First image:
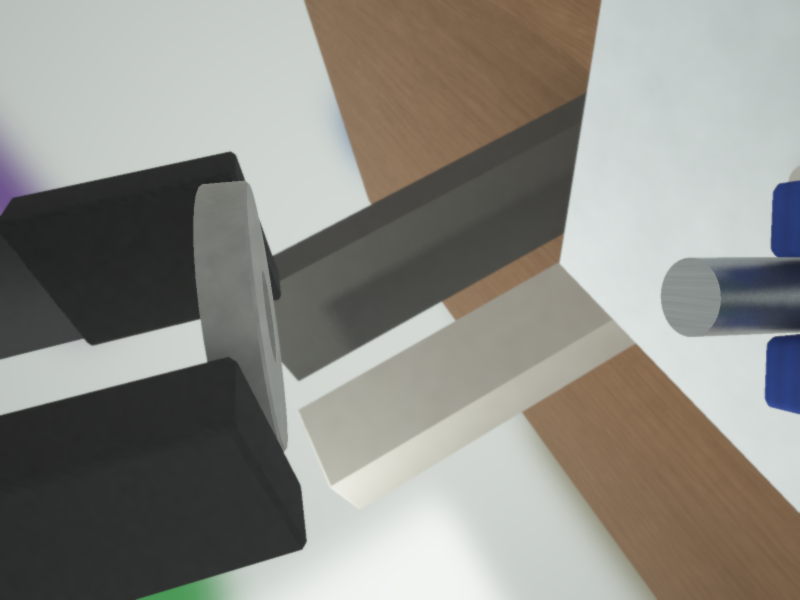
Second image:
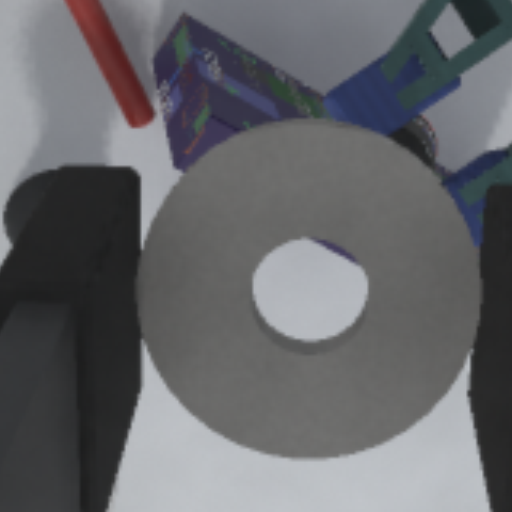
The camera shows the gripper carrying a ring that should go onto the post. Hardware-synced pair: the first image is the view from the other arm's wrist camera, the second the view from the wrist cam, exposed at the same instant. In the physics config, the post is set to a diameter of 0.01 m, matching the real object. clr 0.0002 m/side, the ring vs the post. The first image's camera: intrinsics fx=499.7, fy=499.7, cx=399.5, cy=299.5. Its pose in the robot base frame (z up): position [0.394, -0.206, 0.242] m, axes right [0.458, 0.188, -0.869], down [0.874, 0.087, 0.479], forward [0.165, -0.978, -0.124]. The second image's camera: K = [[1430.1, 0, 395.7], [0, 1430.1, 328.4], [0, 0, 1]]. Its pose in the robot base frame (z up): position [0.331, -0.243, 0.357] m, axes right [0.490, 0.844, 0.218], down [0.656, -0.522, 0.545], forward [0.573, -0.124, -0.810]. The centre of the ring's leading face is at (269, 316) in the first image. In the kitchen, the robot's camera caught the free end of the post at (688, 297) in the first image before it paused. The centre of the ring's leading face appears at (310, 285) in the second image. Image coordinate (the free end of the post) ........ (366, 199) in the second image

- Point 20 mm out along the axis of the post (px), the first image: (539, 301)
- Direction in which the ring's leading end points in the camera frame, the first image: [0.97, -0.14, 0.20]
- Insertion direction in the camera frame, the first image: [0.98, -0.02, 0.19]
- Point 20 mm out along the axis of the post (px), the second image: (356, 215)
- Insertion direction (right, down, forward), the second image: [0.03, -0.18, 0.98]
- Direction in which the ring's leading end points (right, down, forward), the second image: [-0.05, -0.26, 0.96]
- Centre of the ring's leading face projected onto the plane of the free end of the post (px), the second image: (347, 223)
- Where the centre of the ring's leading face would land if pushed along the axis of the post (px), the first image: (667, 305)
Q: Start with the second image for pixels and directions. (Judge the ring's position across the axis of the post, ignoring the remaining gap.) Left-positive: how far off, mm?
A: 2 mm
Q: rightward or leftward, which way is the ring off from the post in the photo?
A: leftward
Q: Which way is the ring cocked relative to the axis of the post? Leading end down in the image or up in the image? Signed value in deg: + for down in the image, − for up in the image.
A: -5
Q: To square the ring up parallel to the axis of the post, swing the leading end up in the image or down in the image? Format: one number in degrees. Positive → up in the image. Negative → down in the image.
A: -5
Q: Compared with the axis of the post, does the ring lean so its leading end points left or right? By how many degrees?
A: Left, 5°
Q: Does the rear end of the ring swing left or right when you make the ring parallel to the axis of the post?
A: Left
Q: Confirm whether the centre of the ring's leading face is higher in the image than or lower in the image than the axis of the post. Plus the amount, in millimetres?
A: Lower, 3 mm
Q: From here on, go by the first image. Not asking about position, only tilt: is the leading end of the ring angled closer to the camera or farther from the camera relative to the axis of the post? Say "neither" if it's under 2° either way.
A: neither
